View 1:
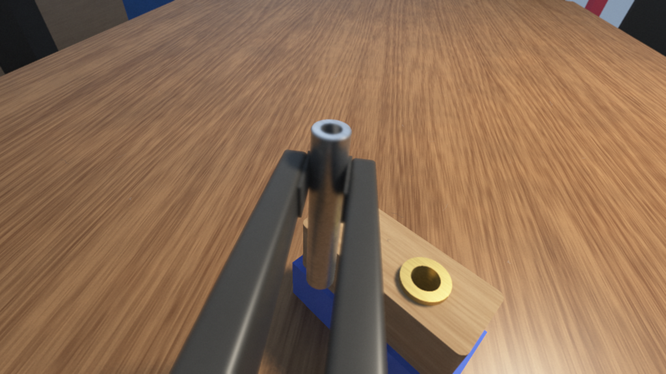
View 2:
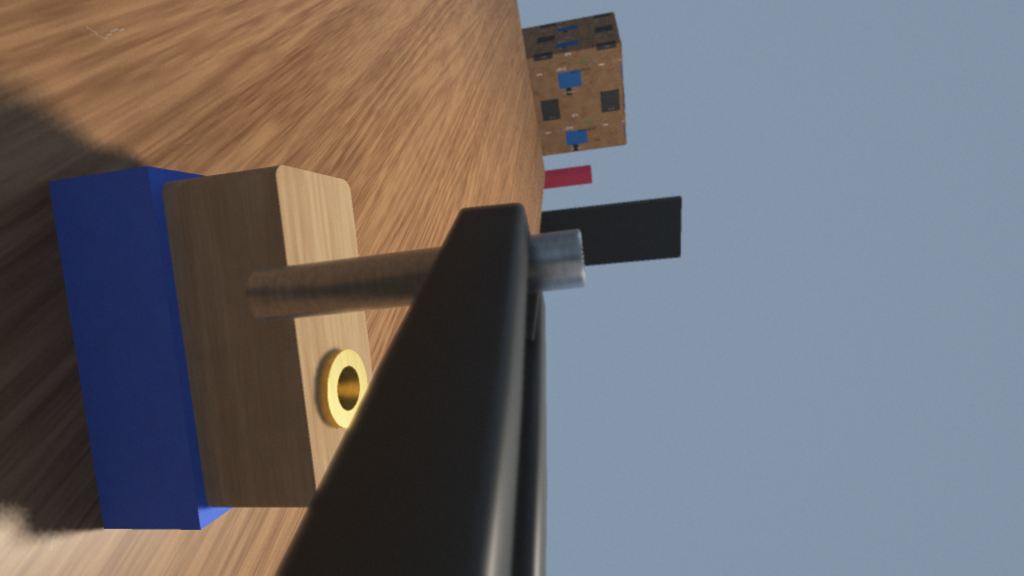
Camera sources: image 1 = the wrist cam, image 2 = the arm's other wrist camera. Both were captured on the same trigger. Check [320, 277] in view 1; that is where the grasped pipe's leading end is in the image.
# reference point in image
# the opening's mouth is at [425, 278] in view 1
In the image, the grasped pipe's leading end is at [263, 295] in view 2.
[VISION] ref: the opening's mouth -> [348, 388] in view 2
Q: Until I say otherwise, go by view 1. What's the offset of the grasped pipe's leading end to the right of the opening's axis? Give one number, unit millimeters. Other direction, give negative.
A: -38.9

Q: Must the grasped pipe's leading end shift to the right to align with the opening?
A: Yes

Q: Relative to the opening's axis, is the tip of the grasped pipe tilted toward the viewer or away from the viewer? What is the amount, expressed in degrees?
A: Toward, 2°

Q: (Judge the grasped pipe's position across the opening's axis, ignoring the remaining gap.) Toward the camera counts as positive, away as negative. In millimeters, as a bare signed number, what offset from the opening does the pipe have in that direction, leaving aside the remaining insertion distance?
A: 15.1

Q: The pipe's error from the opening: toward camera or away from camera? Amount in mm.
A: Toward camera, 15.1 mm.
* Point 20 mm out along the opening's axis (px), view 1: [439, 246]
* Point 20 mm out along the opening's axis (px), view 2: [420, 384]
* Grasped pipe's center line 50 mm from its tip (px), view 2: [507, 266]
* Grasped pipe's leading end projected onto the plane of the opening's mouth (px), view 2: [255, 296]
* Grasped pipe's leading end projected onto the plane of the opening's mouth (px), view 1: [319, 280]
